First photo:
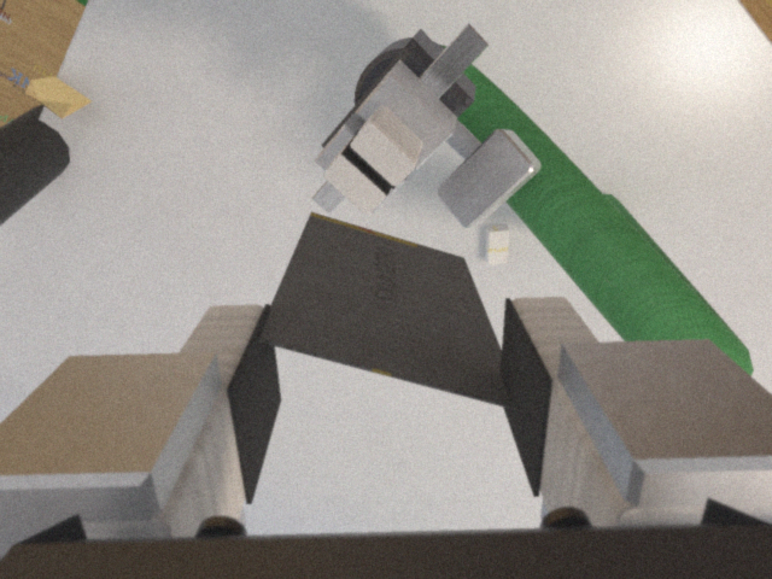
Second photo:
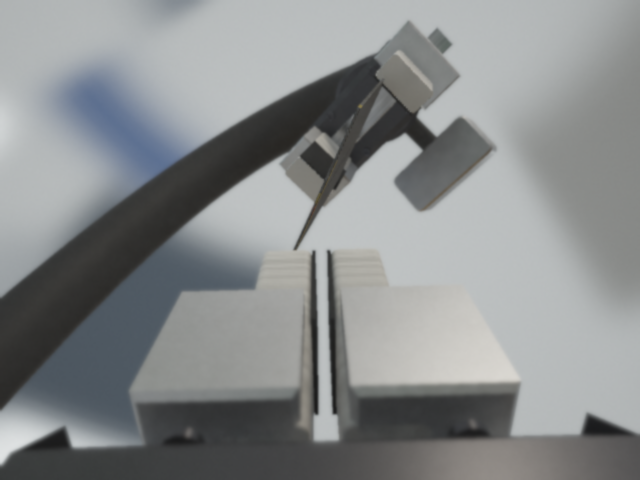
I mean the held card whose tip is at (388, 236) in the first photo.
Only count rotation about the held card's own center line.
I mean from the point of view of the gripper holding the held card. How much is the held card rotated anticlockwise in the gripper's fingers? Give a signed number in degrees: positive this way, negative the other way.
-19
